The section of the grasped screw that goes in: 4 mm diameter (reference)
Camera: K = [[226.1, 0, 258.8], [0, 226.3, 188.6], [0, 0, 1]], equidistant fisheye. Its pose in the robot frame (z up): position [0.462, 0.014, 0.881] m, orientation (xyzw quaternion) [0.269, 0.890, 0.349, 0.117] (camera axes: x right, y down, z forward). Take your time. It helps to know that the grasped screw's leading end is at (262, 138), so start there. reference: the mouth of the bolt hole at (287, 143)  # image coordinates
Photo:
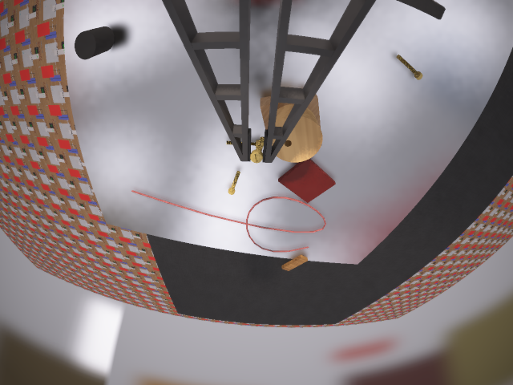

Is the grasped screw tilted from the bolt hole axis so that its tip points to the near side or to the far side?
far side
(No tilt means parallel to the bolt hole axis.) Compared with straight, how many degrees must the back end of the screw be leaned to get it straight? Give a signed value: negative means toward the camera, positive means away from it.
+9.7°
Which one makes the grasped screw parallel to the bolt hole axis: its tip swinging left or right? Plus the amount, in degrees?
left, 5.8 degrees
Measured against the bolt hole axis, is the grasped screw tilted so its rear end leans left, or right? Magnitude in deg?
left, 5.8 degrees
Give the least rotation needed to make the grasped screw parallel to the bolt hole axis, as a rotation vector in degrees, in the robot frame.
[-11, -1, 0]
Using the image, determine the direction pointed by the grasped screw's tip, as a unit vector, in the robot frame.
[-0.01, 0.20, -0.98]
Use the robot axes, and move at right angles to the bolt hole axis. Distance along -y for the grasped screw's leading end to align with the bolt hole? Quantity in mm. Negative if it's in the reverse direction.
-13.5
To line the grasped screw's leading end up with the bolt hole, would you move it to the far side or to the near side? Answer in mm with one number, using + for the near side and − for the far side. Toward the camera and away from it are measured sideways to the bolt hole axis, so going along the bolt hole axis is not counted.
-5.6
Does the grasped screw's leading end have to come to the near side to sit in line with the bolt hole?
no
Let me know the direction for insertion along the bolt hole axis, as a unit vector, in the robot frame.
[0.00, 0.00, -1.00]
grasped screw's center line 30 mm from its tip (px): (256, 156)
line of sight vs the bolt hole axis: 32.1 degrees
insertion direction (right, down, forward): [0.02, -0.68, 0.73]
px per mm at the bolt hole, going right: 1.4
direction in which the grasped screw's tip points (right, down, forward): [0.14, -0.56, 0.82]
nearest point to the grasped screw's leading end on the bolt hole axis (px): (288, 143)
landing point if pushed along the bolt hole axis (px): (262, 138)
